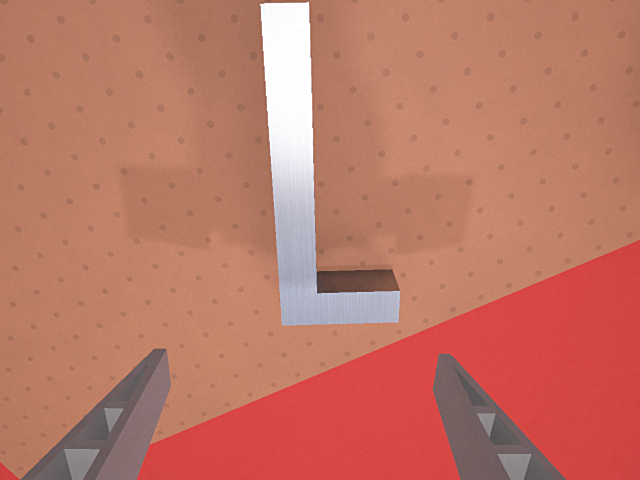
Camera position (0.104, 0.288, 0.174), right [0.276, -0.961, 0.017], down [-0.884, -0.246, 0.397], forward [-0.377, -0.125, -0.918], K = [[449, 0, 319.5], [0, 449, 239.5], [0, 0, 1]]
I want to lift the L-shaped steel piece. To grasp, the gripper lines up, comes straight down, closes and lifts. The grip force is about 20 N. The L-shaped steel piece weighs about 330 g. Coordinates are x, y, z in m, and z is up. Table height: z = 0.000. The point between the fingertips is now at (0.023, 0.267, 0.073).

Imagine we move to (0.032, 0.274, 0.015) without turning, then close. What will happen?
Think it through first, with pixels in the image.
Open fingertips: (199, 247) and (391, 251)
Their height above the table: 0.015 m
Way in: clear.
The fingers overlap it by 0.004 m from their tips.
Width at the pads: 0.015 m
Once gripped, the pads press on it head-on.
Weight: about 330 g
Center of mass: (309, 208), 0.016 m horizontally from the middle of where it's gripped
The pads can hold that.
Answer: It's held firmly, and lifts cleanly.

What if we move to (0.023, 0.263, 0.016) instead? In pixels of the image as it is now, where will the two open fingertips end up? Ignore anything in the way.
(222, 275) and (410, 279)

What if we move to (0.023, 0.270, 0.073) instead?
(157, 365) and (425, 369)

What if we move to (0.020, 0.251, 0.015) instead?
(249, 285) and (433, 289)

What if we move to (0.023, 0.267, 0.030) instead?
(205, 291) and (408, 295)

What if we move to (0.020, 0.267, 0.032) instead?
(200, 299) and (405, 303)

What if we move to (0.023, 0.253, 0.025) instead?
(244, 292) and (438, 296)

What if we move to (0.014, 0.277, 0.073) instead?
(130, 383) and (393, 387)

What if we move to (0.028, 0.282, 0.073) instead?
(117, 341) and (393, 346)
